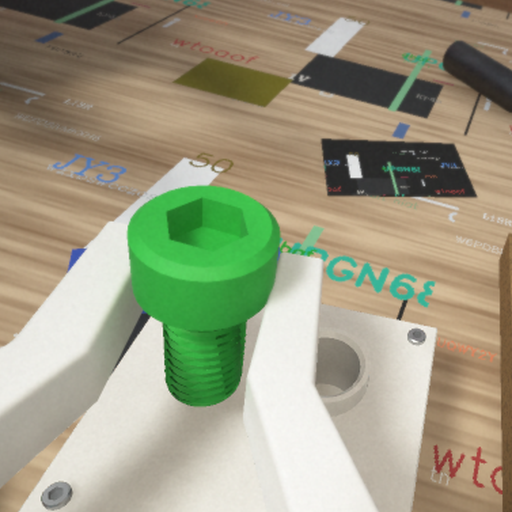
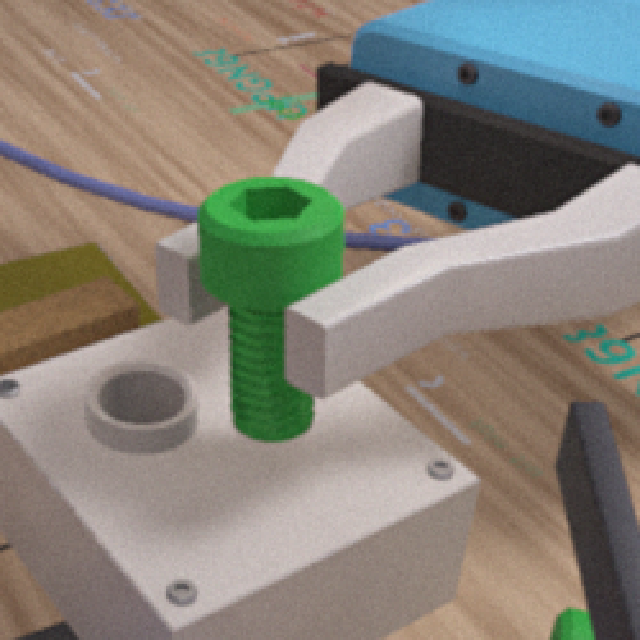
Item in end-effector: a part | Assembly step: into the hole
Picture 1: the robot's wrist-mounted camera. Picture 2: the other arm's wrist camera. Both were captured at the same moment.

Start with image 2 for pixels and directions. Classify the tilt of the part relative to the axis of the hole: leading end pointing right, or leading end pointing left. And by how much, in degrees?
4 degrees right
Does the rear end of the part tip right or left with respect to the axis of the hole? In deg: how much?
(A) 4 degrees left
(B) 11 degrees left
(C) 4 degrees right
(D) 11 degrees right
A
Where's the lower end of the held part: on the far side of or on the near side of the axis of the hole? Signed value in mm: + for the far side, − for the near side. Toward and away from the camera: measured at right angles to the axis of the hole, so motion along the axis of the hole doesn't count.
-11.3
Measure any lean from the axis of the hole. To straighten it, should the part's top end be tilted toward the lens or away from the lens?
Toward the lens, 3 degrees.
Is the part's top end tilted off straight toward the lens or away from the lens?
Away from the lens, 3 degrees.
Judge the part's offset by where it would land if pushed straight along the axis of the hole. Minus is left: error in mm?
25.0 mm
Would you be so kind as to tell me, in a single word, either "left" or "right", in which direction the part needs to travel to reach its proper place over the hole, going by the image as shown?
left
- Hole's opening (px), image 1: (325, 362)
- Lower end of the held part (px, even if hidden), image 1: (204, 377)
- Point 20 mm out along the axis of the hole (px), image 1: (329, 308)
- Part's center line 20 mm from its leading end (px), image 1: (205, 317)
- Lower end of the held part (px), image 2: (272, 419)
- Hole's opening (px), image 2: (142, 392)
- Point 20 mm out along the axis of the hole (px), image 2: (143, 307)
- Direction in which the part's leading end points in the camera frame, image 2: [0.04, 0.87, 0.49]
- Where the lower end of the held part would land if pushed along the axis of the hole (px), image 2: (270, 437)
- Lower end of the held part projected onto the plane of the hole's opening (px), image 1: (206, 388)
